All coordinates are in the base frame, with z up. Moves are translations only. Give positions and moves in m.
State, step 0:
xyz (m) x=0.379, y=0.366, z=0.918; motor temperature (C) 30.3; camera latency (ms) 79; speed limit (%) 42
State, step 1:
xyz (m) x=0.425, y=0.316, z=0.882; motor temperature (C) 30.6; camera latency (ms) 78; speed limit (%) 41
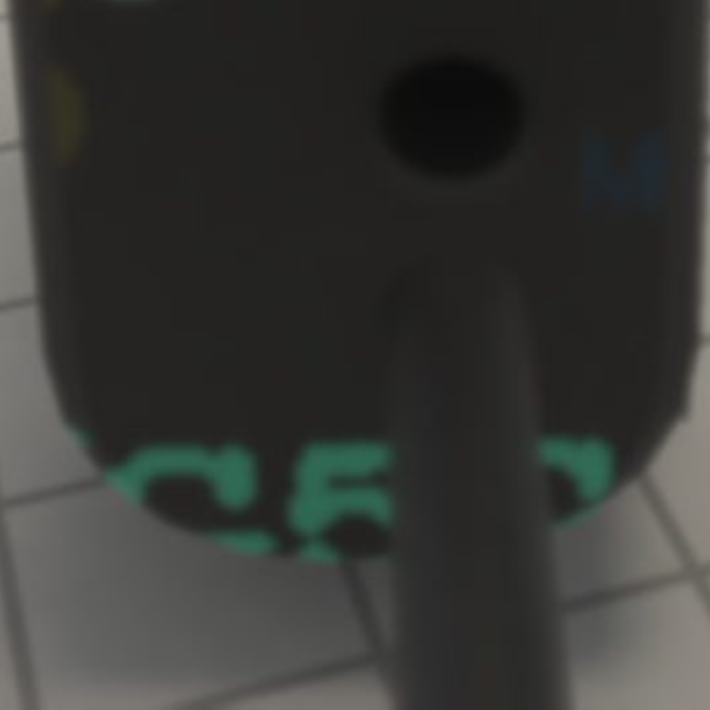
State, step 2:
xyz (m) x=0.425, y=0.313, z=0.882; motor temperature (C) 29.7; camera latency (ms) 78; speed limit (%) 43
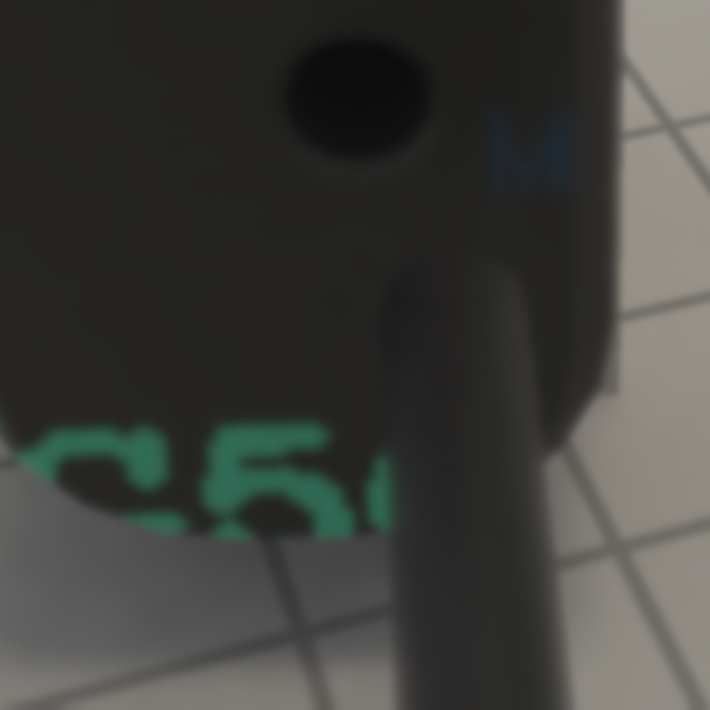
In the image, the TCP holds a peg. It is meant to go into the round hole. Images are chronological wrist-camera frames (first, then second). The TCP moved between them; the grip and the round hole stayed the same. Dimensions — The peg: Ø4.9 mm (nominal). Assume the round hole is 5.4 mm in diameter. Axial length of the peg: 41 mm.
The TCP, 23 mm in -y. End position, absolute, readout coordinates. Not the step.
x=0.425, y=0.290, z=0.882

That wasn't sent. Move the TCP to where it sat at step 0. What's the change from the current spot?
x=-0.046, y=0.053, z=0.036
